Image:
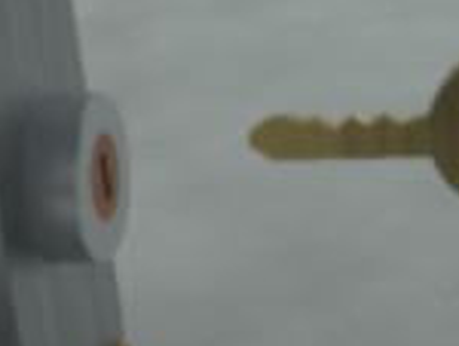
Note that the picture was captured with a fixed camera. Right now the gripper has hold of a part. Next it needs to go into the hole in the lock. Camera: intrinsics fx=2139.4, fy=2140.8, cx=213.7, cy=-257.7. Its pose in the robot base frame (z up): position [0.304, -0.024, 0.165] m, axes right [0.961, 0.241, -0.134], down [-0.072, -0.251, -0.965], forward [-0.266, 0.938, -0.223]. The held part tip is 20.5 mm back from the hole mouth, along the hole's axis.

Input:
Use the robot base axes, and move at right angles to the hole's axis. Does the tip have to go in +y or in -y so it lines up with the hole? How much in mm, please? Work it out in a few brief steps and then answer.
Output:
Move down in the image ≈ 4.9 mm, along [0.00, -0.42, -0.91]
Move away from the camera ≈ -2.1 mm, along [0.00, 0.91, -0.42]
y: 4.9 × -0.42 + -2.1 × 0.91 = -4.0 mm
Answer: -y, 4.0 mm
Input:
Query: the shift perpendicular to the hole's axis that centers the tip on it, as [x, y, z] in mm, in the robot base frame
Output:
[0.0, -3.9, -3.5]
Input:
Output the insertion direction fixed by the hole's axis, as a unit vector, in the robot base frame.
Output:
[-1.00, 0.00, 0.00]
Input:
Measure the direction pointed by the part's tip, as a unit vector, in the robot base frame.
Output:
[-0.99, -0.10, 0.04]
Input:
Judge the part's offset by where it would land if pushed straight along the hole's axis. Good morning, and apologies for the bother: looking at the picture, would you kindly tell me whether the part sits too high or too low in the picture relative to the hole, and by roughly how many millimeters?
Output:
Too high, by 4.9 mm
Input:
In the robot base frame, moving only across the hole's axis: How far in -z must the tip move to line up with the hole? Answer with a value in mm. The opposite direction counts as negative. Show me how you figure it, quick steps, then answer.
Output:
Move down in the image ≈ 4.9 mm, along [0.00, -0.42, -0.91]
Move away from the camera ≈ -2.1 mm, along [0.00, 0.91, -0.42]
z: 4.9 × -0.91 + -2.1 × -0.42 = -3.6 mm
Answer: +3.6
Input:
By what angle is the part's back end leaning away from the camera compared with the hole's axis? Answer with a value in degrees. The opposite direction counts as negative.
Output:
+6
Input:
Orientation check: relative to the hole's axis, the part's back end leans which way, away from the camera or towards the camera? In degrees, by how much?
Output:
Away, 6 degrees
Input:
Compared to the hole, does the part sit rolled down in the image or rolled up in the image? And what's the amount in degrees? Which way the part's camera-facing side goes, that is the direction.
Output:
Unclear from this view: somewhere between 13 degrees up and 18 degrees down. I'd look again from closer, or from another side.
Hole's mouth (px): (105, 176)
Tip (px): (250, 137)
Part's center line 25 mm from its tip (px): (432, 132)
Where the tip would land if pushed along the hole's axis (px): (109, 141)
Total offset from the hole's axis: 5.3 mm
